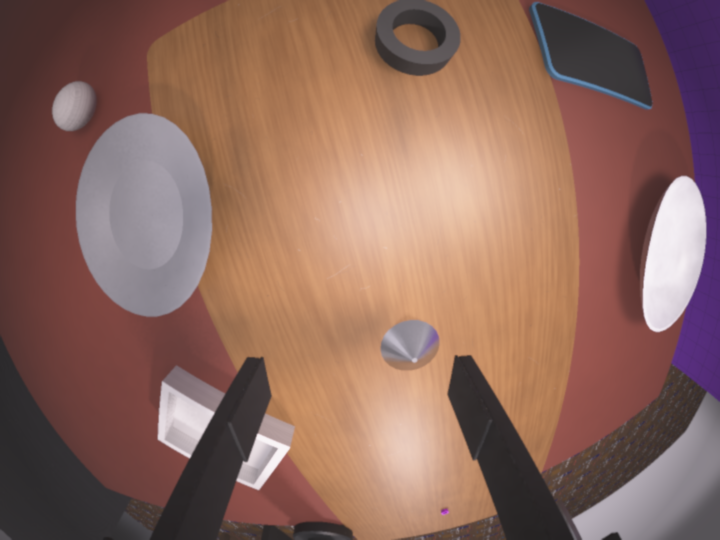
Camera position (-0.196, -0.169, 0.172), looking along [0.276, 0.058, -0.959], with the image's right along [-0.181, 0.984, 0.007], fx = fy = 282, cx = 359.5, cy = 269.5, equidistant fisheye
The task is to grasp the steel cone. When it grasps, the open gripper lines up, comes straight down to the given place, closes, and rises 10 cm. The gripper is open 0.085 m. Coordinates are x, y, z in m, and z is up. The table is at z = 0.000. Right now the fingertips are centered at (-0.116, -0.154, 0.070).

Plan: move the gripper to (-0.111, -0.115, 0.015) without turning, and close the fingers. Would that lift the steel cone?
No

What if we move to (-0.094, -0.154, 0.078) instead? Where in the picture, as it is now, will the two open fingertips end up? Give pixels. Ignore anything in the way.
(264, 419) and (439, 420)

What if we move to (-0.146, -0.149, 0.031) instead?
(298, 290) and (453, 288)
